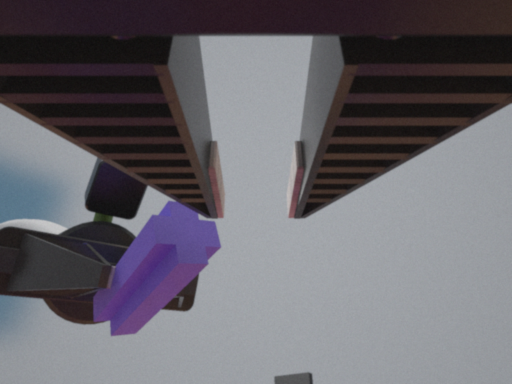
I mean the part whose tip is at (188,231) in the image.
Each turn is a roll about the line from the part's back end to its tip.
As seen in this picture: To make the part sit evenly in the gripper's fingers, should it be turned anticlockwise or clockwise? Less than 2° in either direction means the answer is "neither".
clockwise
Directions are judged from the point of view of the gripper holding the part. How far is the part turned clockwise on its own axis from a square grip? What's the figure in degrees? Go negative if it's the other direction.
8.5
